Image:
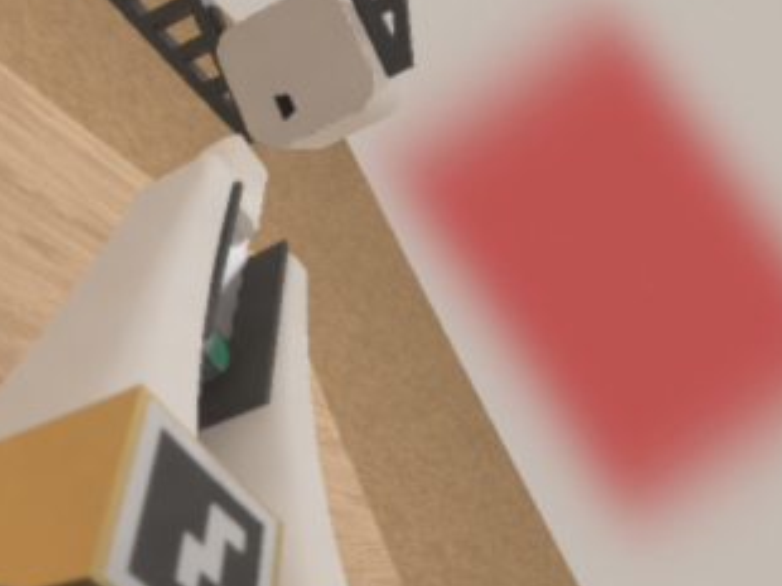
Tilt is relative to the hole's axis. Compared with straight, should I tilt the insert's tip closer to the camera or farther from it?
Closer to the camera.
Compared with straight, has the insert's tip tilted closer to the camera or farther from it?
Farther from the camera.
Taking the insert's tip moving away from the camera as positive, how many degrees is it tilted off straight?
14°
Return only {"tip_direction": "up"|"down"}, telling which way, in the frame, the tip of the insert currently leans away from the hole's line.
{"tip_direction": "up"}
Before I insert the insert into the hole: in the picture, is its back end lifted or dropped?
Dropped
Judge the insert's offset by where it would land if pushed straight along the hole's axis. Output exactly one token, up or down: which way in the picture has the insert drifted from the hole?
down
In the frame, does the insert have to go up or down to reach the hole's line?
It has to go up in the frame.
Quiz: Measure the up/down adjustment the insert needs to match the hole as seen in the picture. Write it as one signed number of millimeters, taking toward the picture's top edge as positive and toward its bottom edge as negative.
+7.2 mm
